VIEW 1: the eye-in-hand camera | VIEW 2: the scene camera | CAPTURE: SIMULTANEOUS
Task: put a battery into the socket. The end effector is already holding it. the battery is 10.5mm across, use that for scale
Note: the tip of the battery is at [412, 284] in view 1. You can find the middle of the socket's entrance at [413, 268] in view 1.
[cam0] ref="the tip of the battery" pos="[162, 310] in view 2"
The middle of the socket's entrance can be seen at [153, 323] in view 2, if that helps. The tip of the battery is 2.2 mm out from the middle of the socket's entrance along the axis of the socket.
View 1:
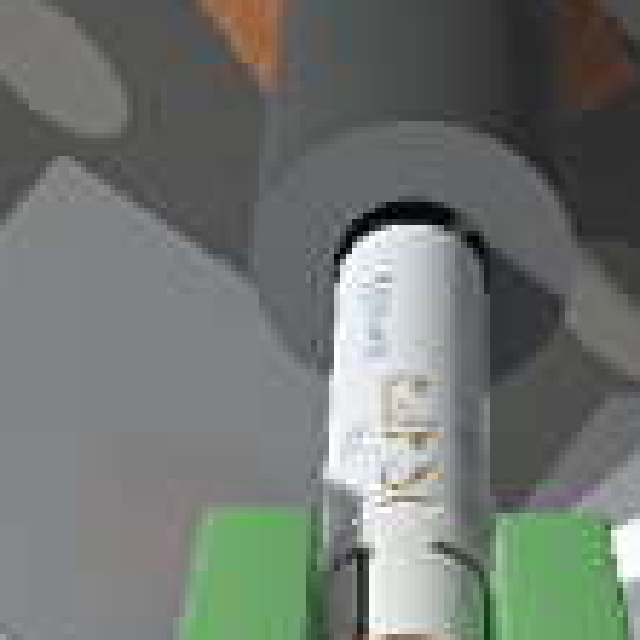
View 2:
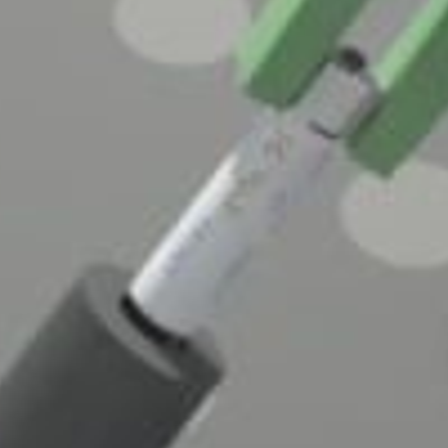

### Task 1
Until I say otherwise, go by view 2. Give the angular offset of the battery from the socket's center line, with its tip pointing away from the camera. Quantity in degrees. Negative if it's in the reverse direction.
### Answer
0.0
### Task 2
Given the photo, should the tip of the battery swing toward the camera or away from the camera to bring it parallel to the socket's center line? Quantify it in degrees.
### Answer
0.0°
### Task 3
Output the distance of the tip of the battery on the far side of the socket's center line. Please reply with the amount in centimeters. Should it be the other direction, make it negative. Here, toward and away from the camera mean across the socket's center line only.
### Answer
0.00
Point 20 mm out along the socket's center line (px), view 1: [410, 432]
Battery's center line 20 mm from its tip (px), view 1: [409, 453]
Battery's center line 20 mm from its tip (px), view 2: [248, 199]
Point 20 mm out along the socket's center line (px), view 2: [239, 211]
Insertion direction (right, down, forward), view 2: [-0.57, 0.79, 0.24]
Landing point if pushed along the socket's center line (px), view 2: [153, 323]
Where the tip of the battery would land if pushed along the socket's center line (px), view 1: [412, 268]
